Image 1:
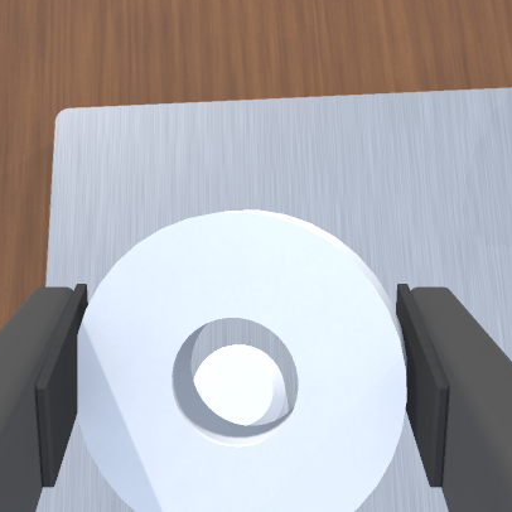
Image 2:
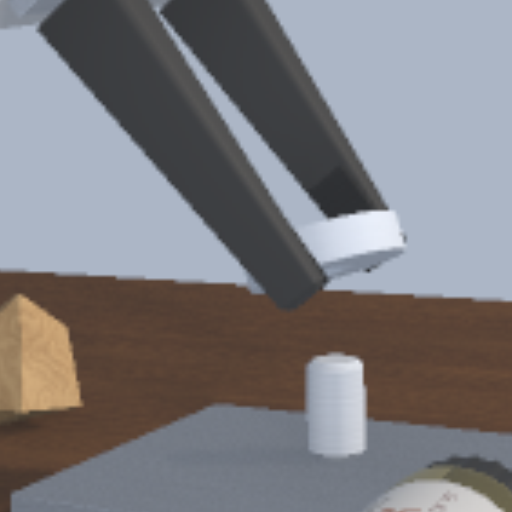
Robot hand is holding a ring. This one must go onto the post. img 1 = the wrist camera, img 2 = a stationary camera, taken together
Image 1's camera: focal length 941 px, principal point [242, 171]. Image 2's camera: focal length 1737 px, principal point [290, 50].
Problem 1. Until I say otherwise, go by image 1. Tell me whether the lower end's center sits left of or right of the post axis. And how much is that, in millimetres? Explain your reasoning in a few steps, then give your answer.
Lower end at [248, 366], post at [237, 389]
Gap along the axis ≈ 26.5 mm
Pushed straight on, it lands at [258, 390]
Its miss has a component of 20.9 px right
Scale that way ≈ 5.61 px/mm
Offset = 20.9 / 5.61 = 3.7 mm
=> Right, 3.7 mm
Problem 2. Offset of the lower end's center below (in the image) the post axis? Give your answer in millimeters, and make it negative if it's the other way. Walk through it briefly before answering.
Lower end at [248, 366], post at [237, 389]
Gap along the axis ≈ 26.5 mm
Pushed straight on, it lands at [258, 390]
Its miss has a component of 0.7 px down in the image
Scale that way ≈ 5.72 px/mm
Offset = 0.7 / 5.72 = 0.1 mm
=> 0.1
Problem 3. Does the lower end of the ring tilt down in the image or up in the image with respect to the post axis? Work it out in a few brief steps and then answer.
Lower end at [248, 366]
10 mm back along its center line: [236, 379]
If it were straight, that would be at [244, 354]
The difference has a component of 24.1 px down in the image
At about 7.14 px/mm, that's 24.1 / 7.14 = 3.4 mm
Its top leans asin(3.4 / 10) = 20° that way, so its lower end points up in the image
=> Up
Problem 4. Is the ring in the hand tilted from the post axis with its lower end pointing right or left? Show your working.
Lower end at [248, 366]
10 mm back along its center line: [236, 379]
If it were straight, that would be at [244, 354]
The difference has a component of 8.2 px left
At about 7.06 px/mm, that's 8.2 / 7.06 = 1.2 mm
Its top leans asin(1.2 / 10) = 7° that way, so its lower end points right
=> Right
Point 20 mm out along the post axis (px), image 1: [227, 372]
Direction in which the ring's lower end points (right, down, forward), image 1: [0.18, 0.01, 0.98]
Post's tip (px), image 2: [335, 359]
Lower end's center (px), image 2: [328, 271]
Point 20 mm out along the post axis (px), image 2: [334, 291]
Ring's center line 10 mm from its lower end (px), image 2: [319, 239]
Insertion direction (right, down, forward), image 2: [0.01, 1.00, 0.03]
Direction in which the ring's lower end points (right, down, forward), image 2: [0.26, 0.94, -0.23]
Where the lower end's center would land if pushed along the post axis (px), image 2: [329, 361]
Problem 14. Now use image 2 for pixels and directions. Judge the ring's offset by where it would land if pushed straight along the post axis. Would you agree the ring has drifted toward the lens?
Yes
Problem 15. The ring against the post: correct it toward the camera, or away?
away
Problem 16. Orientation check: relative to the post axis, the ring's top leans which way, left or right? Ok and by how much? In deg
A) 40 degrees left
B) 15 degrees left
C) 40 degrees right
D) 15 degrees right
B
